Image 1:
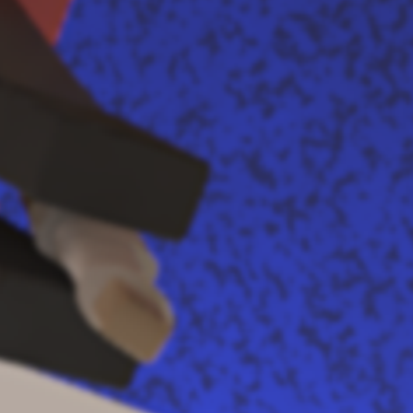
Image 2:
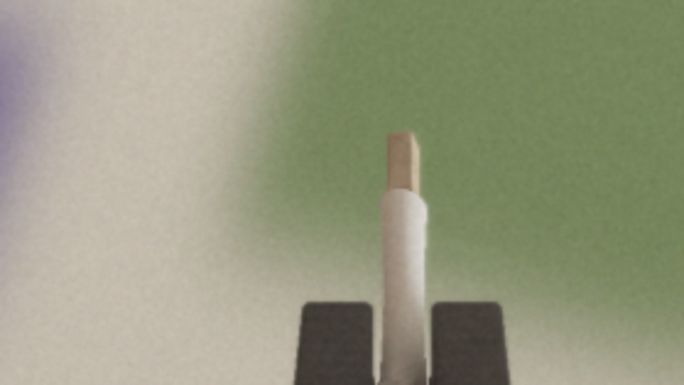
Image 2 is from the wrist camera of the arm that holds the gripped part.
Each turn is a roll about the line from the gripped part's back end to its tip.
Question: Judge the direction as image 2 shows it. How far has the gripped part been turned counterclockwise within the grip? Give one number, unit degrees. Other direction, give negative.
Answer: 14.0
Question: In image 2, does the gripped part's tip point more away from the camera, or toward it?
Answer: Away
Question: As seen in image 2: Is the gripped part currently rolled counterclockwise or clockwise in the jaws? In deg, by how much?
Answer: Counterclockwise, 14.0°
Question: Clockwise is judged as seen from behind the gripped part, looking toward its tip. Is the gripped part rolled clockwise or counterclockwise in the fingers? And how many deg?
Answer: Counterclockwise, 14.0°
